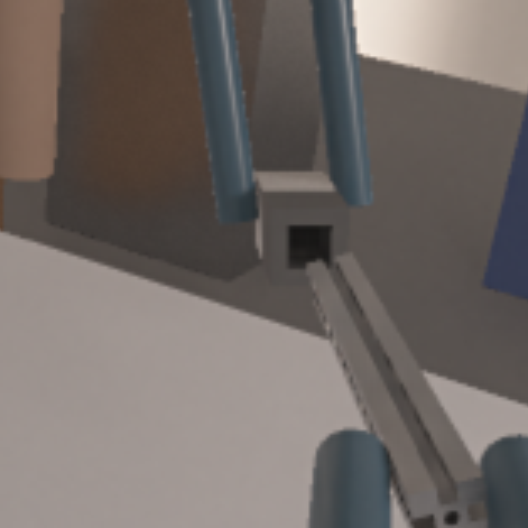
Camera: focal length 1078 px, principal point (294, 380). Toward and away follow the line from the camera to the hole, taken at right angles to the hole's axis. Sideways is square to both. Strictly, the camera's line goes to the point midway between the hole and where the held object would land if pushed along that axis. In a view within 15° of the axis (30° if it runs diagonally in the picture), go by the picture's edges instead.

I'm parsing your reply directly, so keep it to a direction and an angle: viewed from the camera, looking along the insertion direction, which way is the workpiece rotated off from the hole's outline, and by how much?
counterclockwise 13°
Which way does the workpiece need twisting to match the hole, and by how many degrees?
Clockwise, 13°
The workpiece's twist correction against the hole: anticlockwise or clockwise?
The twist correction is clockwise.
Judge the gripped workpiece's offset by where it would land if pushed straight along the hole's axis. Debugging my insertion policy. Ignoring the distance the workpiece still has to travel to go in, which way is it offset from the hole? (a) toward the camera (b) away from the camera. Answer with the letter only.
b
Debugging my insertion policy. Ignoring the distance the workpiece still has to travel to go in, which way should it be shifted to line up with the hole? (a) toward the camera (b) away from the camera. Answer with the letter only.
a
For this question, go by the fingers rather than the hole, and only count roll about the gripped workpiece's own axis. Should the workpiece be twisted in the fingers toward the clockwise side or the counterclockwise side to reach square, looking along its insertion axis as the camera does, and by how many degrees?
the clockwise side, 13 degrees
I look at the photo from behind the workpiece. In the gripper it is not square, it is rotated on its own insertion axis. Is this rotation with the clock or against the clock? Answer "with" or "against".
against
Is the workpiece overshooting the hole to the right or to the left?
right
